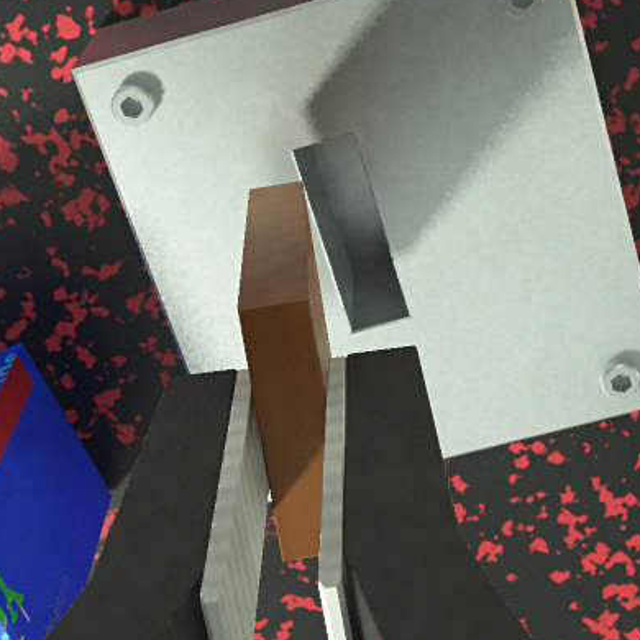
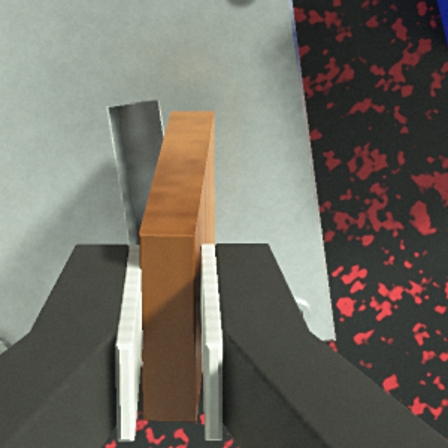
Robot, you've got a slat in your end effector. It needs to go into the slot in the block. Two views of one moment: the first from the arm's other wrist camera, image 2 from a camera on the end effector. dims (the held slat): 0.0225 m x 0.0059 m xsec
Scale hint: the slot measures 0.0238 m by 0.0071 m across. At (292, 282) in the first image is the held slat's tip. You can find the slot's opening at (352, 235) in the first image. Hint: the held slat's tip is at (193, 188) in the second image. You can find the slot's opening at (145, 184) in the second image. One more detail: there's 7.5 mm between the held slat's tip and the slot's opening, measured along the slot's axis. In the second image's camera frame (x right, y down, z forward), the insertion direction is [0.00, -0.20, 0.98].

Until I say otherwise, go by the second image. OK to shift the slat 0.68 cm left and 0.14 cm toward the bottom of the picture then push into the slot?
Not yet. Swing the slat's rear end 4° right and 8° toward the top of the picture, pivoting on its tip. Turn it 8° counterclockwise, as seen from its rear end. Then make that move, and slide it straight in.
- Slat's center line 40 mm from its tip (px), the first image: (295, 431)
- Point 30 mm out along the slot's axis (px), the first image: (350, 366)
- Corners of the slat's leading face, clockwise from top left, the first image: (249, 188), (302, 180), (334, 373), (282, 382)
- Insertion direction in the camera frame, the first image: [0.00, -0.35, 0.94]
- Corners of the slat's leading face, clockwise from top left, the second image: (171, 110), (214, 110), (215, 263), (173, 262)
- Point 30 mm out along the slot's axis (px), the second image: (138, 246)
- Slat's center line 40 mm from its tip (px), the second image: (168, 329)
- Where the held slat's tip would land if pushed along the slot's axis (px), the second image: (193, 175)
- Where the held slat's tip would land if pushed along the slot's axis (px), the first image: (295, 254)
